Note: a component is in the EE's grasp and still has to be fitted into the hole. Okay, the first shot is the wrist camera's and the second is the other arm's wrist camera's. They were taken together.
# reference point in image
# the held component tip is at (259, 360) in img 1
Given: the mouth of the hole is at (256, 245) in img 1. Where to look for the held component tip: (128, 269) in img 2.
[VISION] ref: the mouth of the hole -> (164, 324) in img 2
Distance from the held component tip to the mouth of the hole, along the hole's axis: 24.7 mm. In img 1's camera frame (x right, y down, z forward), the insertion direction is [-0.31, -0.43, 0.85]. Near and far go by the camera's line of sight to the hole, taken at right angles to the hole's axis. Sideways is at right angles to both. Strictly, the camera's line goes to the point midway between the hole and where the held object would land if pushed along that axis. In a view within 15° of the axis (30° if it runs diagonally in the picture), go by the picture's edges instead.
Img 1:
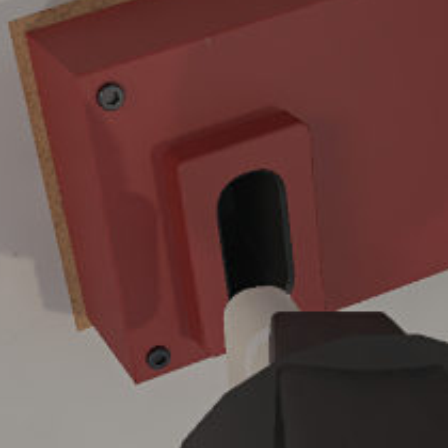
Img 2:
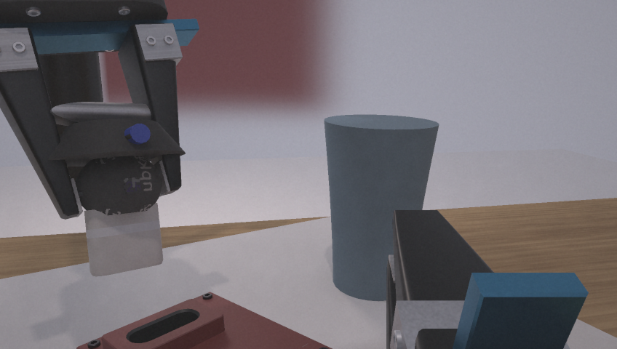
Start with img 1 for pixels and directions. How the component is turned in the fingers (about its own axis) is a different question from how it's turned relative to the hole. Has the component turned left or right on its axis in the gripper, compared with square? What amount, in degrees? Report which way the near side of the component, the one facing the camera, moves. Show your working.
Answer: Across its leading end, its midline runs from (227, 365) to (292, 354)
Square in the fingers, that would run from (226, 362) to (292, 358)
So it's rolled about 7° left
Final answer: left, 7°
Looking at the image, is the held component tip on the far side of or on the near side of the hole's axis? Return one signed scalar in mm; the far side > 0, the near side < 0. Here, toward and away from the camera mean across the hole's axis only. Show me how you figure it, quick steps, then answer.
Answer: Img 1: leading end at (259, 360), hole at (256, 245)
Img 2: leading end at (128, 269), hole at (164, 324)
Let g be the gap along the axis, d the offset away from img 1's camera, and s the offset downward in img 1
s ≈ 14.7 mm
In img 1 it looks 14.0 mm out along the axis: 0.62 g + 0.79 d - 0.04 s = 14.0
In img 2 it looks 25.9 mm out along the axis: 0.89 g - 0.38 d + 0.24 s = 25.9
Solving: g = 24.7 mm, d = -0.9 mm
Final answer: -0.9
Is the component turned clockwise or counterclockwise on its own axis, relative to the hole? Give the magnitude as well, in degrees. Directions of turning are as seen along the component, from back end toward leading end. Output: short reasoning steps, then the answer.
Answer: Across its leading end, its midline runs from (227, 365) to (292, 354)
Matched to the hole, that would run from (227, 368) to (292, 352)
So it's rolled about 5° clockwise
Final answer: clockwise, 5°
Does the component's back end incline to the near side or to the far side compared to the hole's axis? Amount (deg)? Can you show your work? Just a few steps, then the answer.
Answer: Leading end at (259, 360)
10 mm back along its center line: (276, 387)
If it were straight, that would be at (287, 389)
The difference has a component of 8.3 px to the near side
At about 4.38 px/mm, that's 8.3 / 4.38 = 1.9 mm
Its back end leans asin(1.9 / 10) = 11° that way, so its leading end points to the far side
Final answer: near side, 11°
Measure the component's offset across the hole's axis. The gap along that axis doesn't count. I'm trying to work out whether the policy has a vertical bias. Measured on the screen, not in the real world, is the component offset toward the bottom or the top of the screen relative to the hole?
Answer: Bottom
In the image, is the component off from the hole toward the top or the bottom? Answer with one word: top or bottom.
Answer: bottom
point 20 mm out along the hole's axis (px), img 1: (308, 291)
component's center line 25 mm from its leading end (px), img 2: (122, 211)
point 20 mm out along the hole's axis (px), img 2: (159, 281)
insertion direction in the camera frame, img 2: [0.05, 0.98, 0.18]
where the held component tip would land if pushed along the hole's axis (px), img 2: (135, 321)
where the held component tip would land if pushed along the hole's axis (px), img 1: (200, 297)
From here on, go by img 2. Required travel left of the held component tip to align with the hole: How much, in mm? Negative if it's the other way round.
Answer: -11.7
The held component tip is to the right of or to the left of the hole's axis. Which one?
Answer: left
